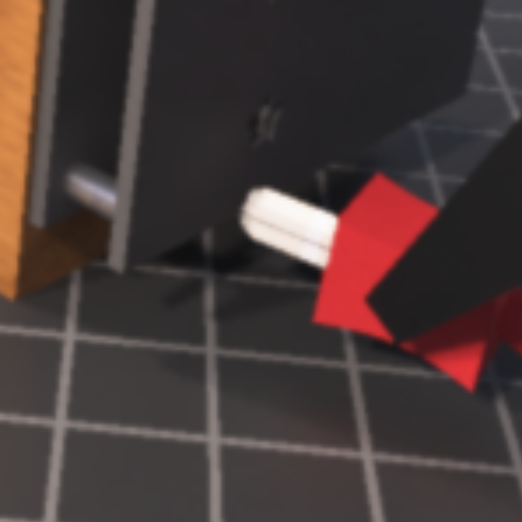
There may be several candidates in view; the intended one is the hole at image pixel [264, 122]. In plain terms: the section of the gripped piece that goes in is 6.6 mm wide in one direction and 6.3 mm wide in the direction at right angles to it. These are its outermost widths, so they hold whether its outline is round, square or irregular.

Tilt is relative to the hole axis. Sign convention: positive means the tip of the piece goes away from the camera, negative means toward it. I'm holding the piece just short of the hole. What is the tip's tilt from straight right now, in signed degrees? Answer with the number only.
-13
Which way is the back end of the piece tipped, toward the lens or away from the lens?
Away from the lens
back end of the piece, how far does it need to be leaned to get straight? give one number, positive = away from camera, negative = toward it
-13°
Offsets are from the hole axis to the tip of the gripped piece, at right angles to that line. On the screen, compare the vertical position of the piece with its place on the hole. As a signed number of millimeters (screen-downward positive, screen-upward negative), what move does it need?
-11.0 mm
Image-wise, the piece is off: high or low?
Low
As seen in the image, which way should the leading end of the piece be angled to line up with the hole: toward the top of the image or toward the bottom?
top
